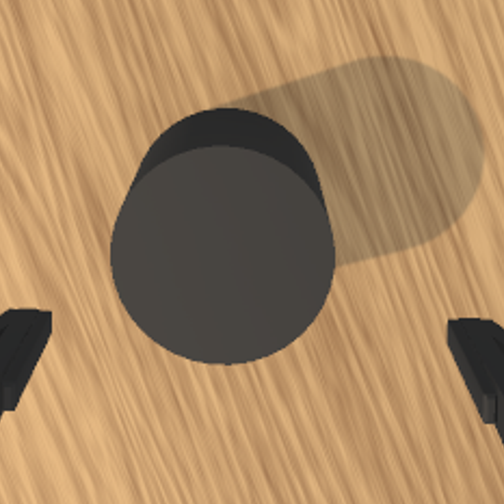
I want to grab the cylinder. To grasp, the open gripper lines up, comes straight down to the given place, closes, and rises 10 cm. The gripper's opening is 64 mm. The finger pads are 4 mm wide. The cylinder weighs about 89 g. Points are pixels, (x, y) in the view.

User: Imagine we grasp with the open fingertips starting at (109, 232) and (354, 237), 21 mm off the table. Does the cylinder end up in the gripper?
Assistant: Yes.
